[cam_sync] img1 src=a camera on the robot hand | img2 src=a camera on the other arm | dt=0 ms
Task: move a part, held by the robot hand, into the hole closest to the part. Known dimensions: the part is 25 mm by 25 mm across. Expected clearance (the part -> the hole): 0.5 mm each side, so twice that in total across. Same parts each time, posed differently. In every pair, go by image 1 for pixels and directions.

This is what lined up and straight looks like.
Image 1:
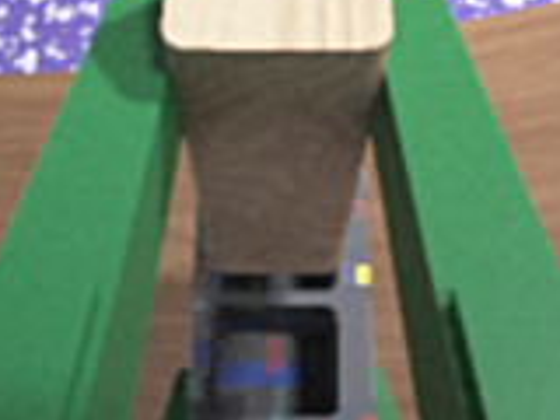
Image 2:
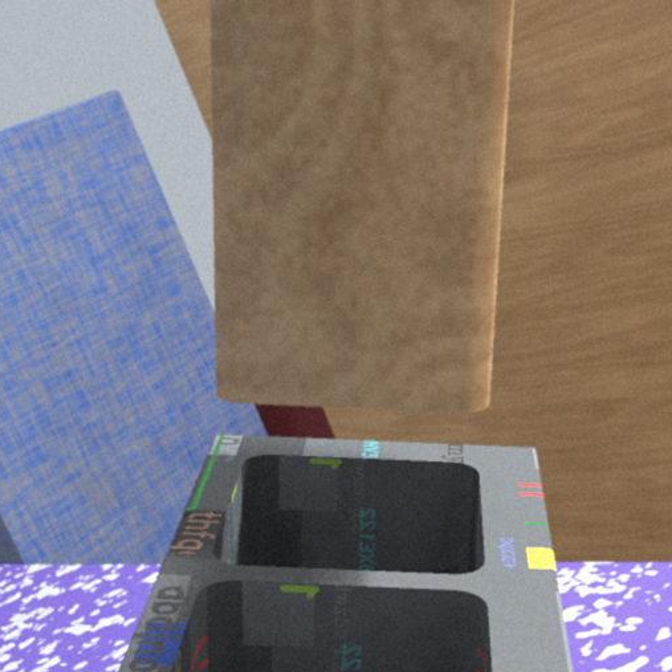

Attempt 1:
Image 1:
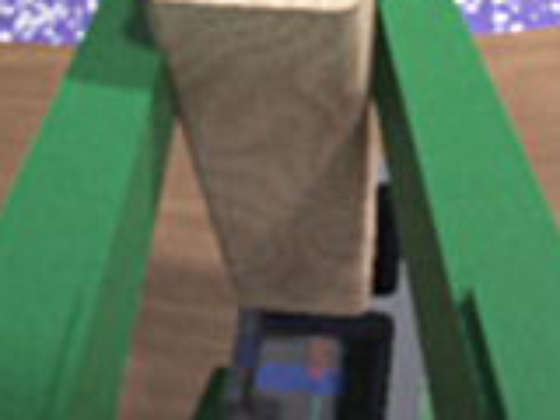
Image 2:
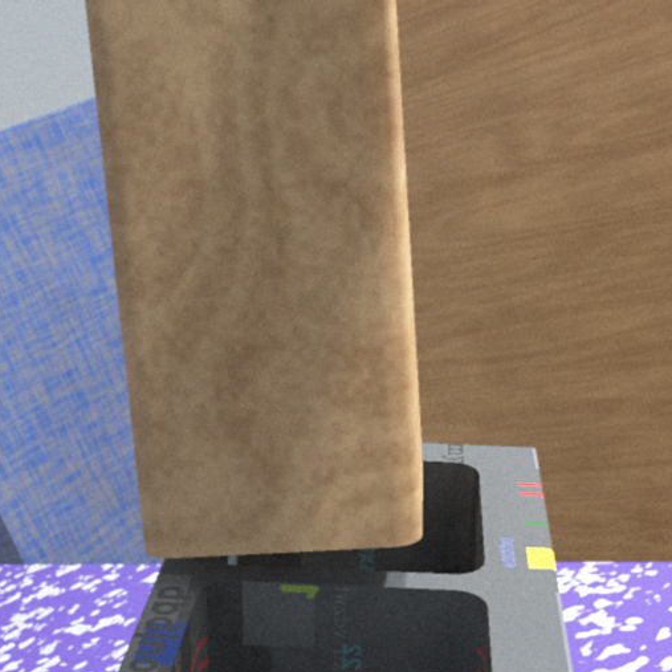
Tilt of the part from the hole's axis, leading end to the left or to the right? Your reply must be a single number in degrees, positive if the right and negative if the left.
6

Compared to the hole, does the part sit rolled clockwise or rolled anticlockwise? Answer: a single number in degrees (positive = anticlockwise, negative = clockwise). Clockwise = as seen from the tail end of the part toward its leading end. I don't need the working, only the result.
0

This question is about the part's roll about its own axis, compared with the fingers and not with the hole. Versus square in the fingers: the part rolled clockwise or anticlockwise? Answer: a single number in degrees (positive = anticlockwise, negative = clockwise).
-7

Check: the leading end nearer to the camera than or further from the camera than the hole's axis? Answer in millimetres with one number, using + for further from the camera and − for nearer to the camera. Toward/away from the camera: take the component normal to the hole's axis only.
-6.4
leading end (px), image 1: (307, 256)
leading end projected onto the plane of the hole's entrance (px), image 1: (306, 259)
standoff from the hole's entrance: 2.9 mm

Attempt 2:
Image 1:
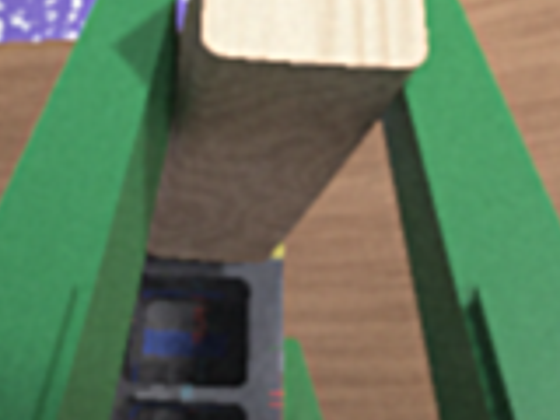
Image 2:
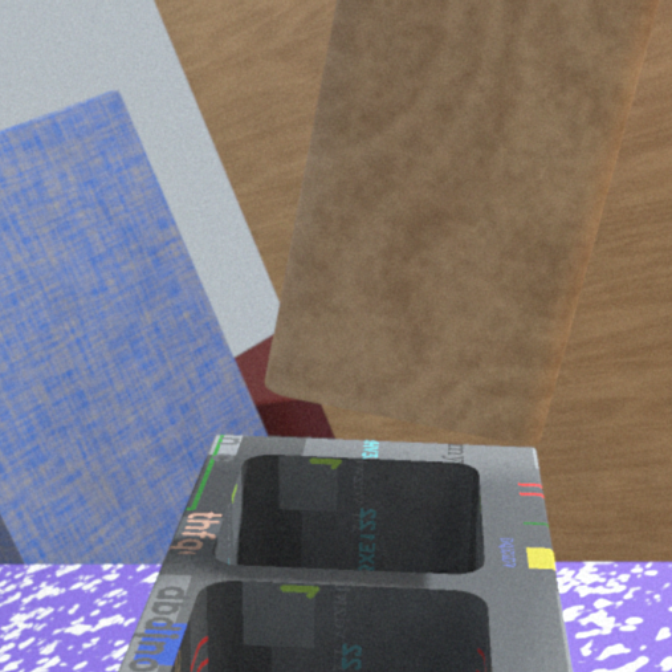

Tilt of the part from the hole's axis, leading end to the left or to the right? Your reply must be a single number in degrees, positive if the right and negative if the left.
-10

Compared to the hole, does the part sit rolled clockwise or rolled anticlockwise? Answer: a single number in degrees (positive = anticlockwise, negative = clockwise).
0

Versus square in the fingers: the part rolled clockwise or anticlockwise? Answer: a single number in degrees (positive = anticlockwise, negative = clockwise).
0

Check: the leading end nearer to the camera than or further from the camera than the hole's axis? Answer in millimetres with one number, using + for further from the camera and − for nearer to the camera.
-4.8
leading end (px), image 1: (210, 204)
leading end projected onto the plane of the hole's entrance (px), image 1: (214, 224)
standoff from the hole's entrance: 16.6 mm

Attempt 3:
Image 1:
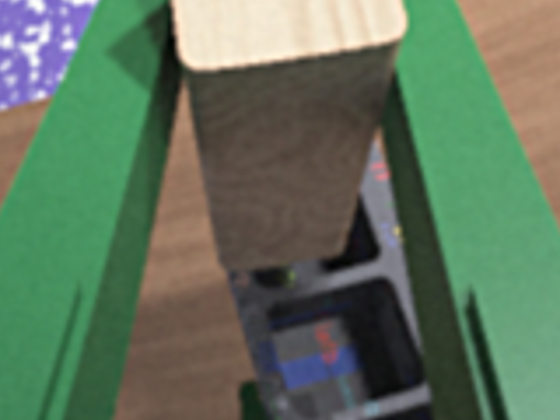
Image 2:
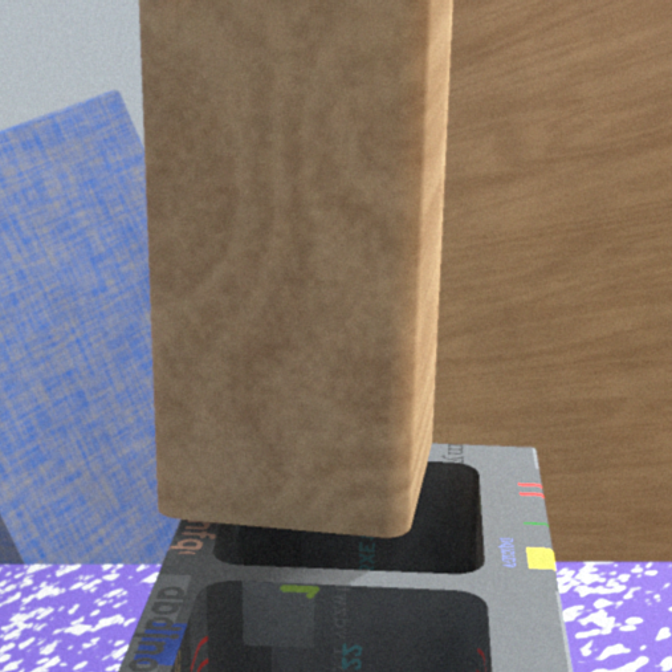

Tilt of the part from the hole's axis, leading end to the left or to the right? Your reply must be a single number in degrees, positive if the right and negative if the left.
-1

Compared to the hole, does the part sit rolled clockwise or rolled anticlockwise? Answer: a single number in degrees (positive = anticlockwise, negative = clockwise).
-5

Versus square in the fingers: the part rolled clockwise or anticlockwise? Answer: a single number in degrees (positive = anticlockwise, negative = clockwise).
10

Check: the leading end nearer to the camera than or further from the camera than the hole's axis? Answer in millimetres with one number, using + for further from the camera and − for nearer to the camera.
1.8
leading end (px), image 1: (272, 209)
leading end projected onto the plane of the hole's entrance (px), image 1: (272, 212)
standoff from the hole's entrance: 2.2 mm

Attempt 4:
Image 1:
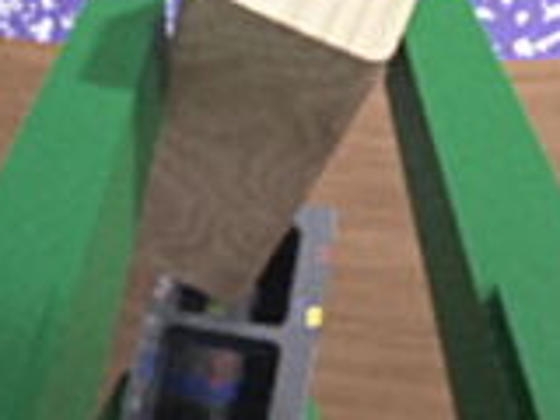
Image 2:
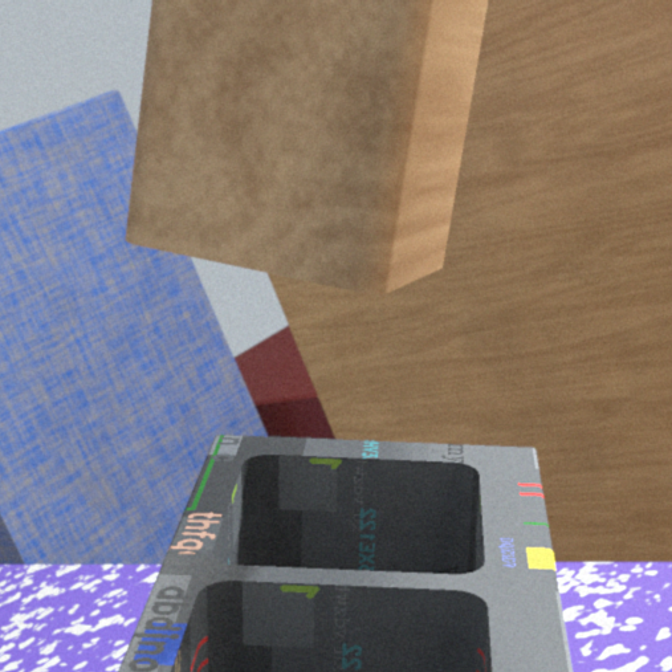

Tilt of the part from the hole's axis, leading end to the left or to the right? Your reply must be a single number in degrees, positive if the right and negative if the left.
-8

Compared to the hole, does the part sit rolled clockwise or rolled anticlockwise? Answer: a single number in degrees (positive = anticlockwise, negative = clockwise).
-15

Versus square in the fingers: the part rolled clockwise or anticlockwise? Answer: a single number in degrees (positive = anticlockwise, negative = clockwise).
-23

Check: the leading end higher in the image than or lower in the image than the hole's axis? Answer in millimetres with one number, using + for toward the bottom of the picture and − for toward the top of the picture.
-2.0
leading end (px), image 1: (207, 231)
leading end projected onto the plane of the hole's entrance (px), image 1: (208, 258)
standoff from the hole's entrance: 26.5 mm
